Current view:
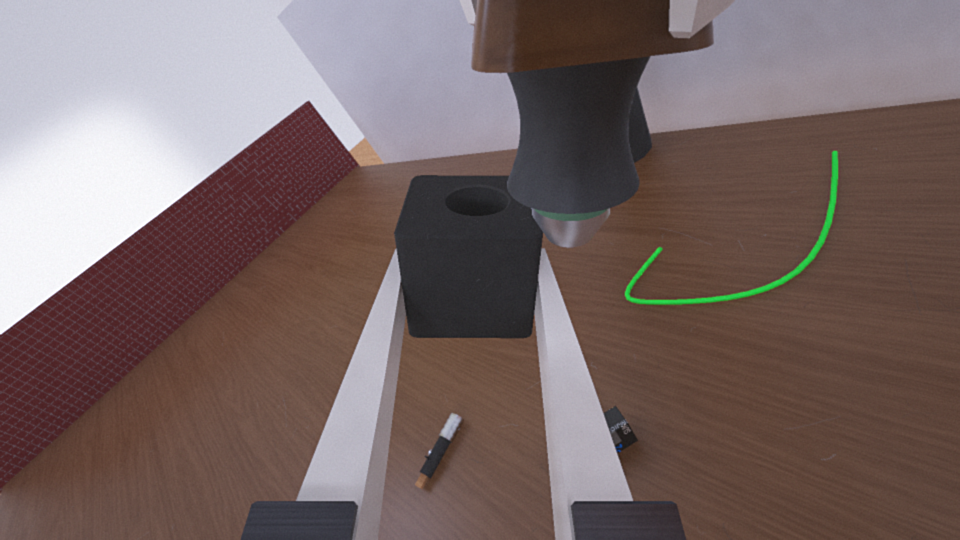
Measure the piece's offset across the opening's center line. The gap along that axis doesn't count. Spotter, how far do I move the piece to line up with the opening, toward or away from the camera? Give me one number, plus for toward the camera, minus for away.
-21 mm

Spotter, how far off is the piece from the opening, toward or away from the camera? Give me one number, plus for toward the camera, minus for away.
+21 mm

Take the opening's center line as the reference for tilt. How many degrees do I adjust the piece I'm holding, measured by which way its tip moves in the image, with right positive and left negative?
-6°

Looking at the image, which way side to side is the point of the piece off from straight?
Right

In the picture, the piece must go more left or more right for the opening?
More left

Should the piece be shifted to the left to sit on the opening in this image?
Yes

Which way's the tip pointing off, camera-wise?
Away from the camera.

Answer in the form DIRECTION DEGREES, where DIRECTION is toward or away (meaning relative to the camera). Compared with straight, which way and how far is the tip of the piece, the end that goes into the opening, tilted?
away 2
